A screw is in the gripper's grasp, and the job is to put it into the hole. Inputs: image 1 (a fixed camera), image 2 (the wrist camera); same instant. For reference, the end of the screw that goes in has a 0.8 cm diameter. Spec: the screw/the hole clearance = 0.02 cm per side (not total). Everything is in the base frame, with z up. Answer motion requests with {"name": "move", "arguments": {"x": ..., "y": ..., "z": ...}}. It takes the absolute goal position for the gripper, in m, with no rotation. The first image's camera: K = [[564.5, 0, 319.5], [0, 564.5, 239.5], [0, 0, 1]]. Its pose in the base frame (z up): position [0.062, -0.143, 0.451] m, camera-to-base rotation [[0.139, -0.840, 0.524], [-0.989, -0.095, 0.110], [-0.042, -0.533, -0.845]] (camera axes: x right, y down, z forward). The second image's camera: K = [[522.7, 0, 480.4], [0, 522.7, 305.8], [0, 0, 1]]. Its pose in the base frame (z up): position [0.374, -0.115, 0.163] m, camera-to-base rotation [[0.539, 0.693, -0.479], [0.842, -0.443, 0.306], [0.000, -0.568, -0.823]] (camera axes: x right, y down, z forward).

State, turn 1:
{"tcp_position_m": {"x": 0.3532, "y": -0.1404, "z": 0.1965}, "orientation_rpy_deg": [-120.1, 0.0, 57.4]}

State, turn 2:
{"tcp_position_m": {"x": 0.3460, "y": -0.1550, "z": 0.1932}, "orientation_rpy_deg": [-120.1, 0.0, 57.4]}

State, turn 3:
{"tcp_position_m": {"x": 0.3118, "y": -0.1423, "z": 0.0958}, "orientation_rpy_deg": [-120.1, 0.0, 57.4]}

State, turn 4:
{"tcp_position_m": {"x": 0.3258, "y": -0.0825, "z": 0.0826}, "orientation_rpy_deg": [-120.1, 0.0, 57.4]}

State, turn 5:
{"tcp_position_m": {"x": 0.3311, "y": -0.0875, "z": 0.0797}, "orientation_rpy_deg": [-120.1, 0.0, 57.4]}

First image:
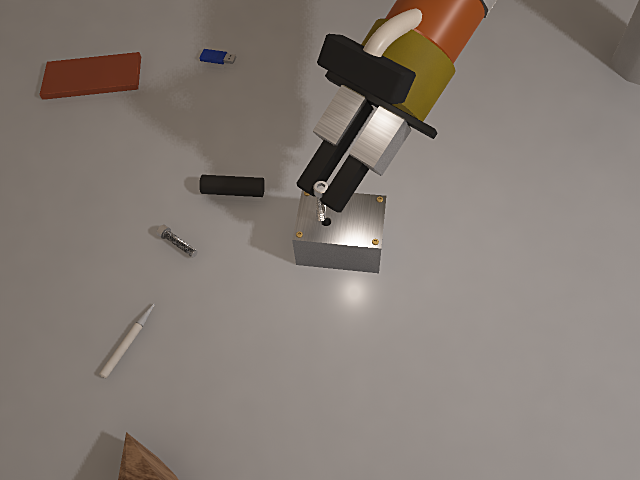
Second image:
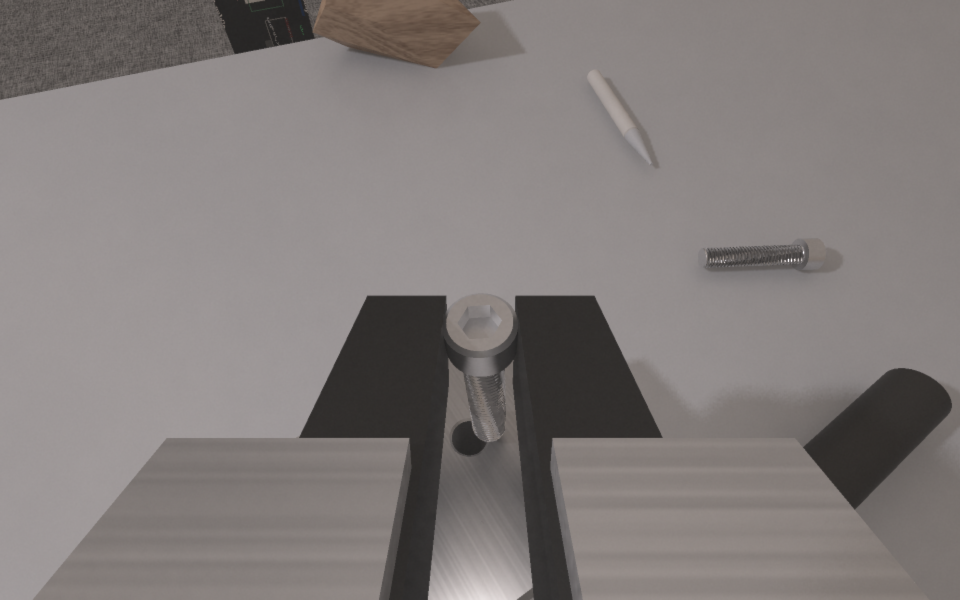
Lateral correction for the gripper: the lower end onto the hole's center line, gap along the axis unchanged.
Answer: {"name": "move", "arguments": {"x": 0.3298, "y": -0.0922, "z": 0.0797}}
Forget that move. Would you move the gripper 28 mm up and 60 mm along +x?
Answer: {"name": "move", "arguments": {"x": 0.3911, "y": -0.0875, "z": 0.1077}}
